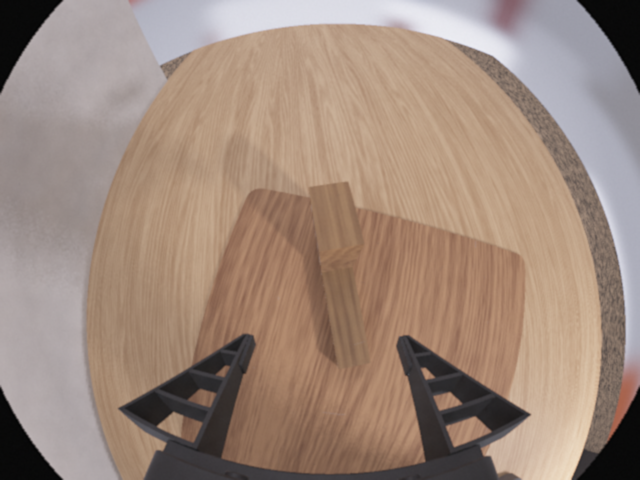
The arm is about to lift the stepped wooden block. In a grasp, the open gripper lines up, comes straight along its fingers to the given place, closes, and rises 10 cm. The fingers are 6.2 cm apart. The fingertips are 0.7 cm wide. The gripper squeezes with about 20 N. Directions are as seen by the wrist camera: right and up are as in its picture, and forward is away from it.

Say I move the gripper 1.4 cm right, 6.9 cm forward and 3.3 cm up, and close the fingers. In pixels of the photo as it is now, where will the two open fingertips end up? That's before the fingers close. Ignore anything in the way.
[299, 255] and [385, 255]

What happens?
It's held firmly, and lifts cleanly.
